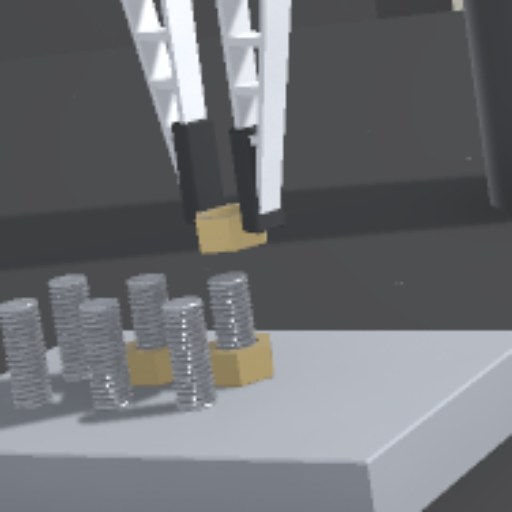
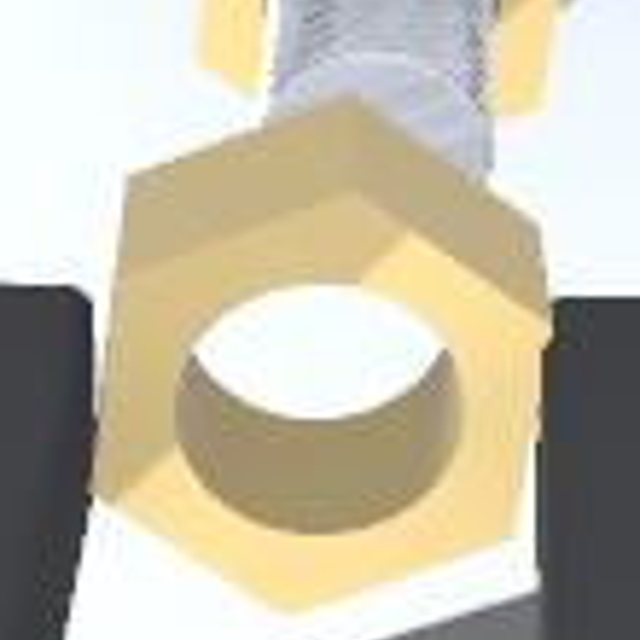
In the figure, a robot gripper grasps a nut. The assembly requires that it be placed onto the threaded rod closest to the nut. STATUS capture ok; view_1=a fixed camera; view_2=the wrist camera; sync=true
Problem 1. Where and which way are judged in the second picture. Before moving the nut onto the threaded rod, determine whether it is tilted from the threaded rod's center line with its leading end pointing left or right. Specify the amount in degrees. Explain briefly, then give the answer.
Leading end at (317, 301)
10 mm back along its center line: (320, 433)
If it were straight, that would be at (307, 433)
The difference has a component of 12.8 px right
At about 27.35 px/mm, that's 12.8 / 27.35 = 0.5 mm
Its tail end leans asin(0.5 / 10) = 3° that way, so its leading end points left
=> left, 3°

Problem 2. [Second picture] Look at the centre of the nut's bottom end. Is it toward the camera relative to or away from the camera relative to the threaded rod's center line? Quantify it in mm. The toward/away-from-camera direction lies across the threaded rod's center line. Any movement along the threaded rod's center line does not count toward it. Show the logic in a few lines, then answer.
The second picture: leading end at (317, 301), threaded rod at (373, 160)
The first picture: leading end at (234, 244), threaded rod at (227, 277)
Let g be the gap along the axis, d the offset away from the second picture's camera, and s the offset to the right in the second picture
s ≈ -1.8 mm
In the second picture it looks 5.6 mm out along the axis: 0.45 g + 0.89 d + 0.01 s = 5.6
In the first picture it looks 7.6 mm out along the axis: 0.97 g + 0.12 d + 0.2 s = 7.6
Solving: g = 7.9 mm, d = 2.3 mm
=> away, 2.3 mm

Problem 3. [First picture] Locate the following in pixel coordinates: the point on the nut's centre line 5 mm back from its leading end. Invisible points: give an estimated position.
(231, 224)

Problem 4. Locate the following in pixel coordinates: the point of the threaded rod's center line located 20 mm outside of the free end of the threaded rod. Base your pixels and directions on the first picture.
(215, 198)

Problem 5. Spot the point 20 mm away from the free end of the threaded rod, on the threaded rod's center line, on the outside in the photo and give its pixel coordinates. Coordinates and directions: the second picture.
(360, 411)

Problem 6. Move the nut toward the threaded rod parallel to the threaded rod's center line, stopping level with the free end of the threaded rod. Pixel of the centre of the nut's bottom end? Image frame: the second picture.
(324, 208)

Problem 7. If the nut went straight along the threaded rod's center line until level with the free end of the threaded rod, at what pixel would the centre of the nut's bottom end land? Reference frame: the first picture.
(239, 275)

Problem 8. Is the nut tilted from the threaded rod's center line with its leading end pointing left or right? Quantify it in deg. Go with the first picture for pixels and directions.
right, 2°
